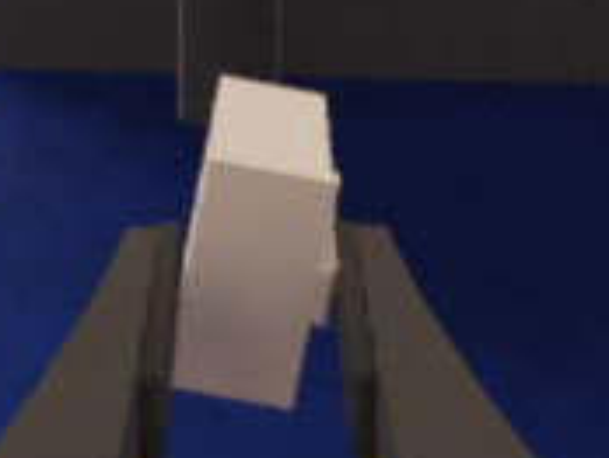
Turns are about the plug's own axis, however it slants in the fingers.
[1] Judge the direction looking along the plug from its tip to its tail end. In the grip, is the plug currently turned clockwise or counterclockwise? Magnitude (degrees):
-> 11 degrees counterclockwise
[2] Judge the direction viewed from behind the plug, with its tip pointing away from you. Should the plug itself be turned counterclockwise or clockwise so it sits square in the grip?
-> counterclockwise
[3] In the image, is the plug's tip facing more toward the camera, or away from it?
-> away
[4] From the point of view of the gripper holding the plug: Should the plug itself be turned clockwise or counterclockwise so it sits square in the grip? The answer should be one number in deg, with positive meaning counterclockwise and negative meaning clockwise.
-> +11
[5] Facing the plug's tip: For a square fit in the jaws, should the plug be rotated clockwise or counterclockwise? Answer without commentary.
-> clockwise
